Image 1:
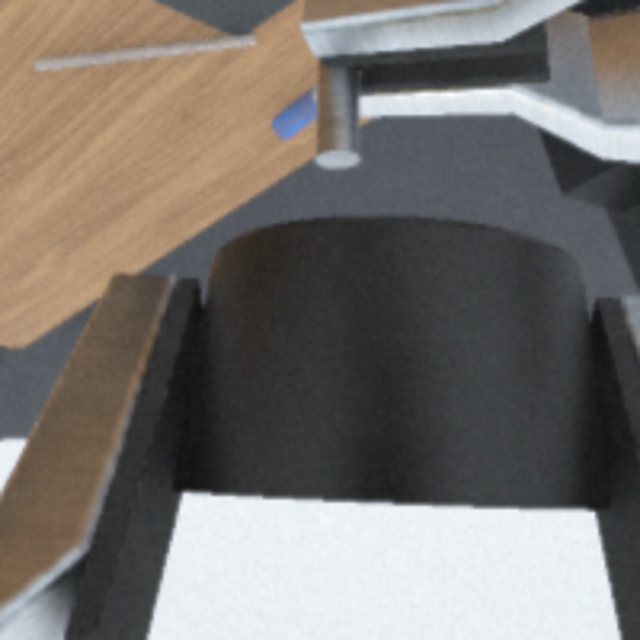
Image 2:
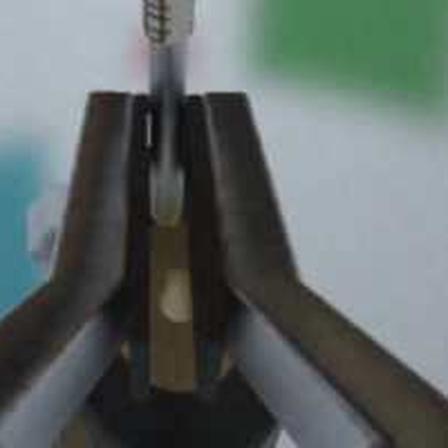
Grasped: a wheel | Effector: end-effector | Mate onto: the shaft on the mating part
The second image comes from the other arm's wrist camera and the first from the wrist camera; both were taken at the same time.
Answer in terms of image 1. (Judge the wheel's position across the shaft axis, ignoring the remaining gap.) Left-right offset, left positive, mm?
-6.8 mm
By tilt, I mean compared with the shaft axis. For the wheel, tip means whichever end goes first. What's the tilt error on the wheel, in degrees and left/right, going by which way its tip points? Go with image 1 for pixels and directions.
4° right
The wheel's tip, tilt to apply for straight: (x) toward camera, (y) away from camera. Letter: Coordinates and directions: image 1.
y
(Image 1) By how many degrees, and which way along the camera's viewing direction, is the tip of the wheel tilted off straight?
2° toward the camera
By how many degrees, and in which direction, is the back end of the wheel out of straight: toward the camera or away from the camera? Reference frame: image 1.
2°, away from the camera
